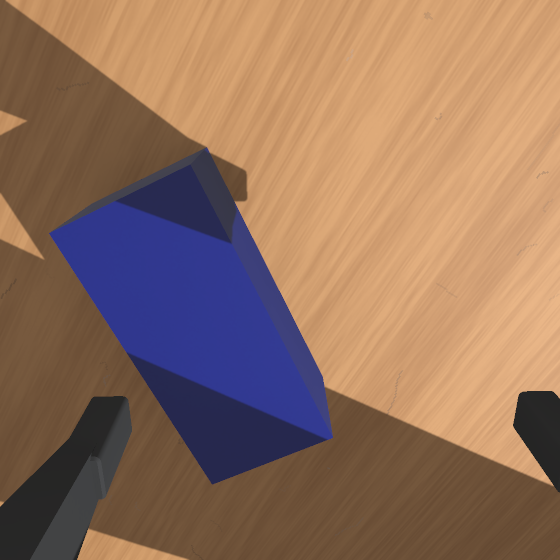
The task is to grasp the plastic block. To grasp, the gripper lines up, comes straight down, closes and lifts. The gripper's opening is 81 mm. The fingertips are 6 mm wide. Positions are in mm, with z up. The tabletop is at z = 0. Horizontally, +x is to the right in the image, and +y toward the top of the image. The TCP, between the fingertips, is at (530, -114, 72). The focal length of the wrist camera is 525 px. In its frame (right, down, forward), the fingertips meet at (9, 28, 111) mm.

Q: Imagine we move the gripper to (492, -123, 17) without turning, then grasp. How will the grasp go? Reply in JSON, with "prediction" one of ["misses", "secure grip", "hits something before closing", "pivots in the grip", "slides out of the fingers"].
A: {"prediction": "secure grip"}

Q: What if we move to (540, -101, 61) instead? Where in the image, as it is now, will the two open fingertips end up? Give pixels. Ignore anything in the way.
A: (182, 334) and (546, 331)

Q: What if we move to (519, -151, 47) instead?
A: (127, 474) and (417, 470)

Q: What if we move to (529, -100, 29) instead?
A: (161, 278) and (453, 275)

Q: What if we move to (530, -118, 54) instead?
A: (150, 385) and (481, 381)

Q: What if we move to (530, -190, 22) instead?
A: (189, 511) and (418, 507)

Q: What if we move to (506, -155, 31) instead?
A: (99, 447) and (360, 443)
